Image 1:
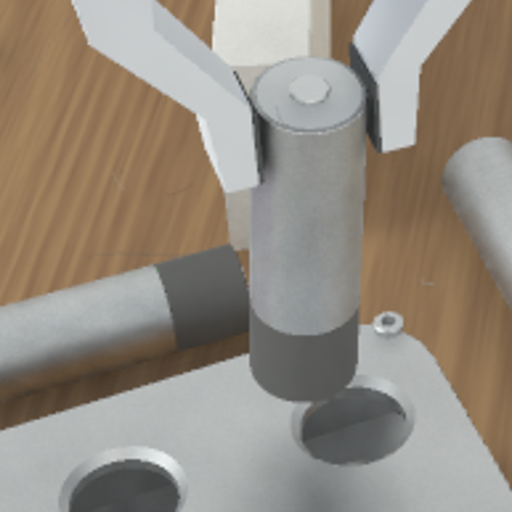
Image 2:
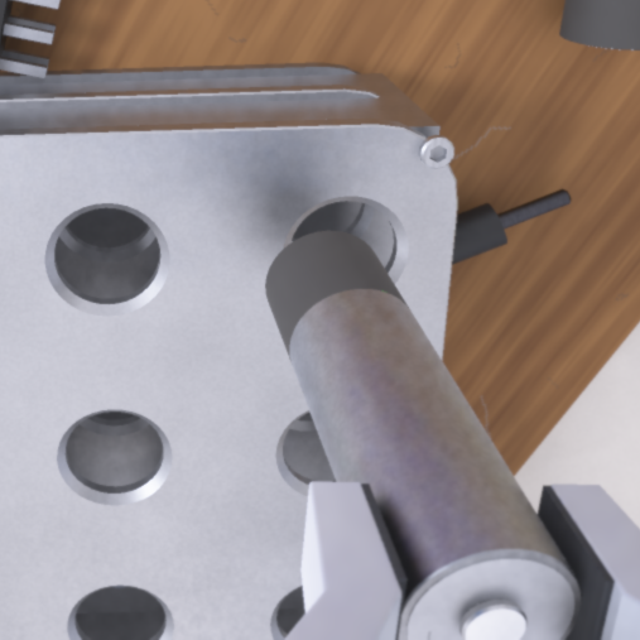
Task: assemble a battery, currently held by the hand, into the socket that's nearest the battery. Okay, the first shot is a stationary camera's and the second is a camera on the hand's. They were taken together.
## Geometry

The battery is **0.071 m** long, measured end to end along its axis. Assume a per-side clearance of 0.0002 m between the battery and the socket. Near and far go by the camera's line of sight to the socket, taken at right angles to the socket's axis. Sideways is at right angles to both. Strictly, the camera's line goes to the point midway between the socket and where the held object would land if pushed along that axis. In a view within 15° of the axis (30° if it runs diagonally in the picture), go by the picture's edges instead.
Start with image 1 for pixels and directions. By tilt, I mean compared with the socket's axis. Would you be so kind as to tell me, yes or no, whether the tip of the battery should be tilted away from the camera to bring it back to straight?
No
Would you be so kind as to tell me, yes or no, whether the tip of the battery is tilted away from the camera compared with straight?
Yes
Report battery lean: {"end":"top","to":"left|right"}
{"end":"top","to":"right"}
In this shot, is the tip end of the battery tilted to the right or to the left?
It's tilted to the left.
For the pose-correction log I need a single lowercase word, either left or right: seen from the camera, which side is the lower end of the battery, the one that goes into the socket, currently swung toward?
left
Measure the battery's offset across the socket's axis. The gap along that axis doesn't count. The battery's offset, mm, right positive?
-8.6 mm
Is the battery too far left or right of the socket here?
left
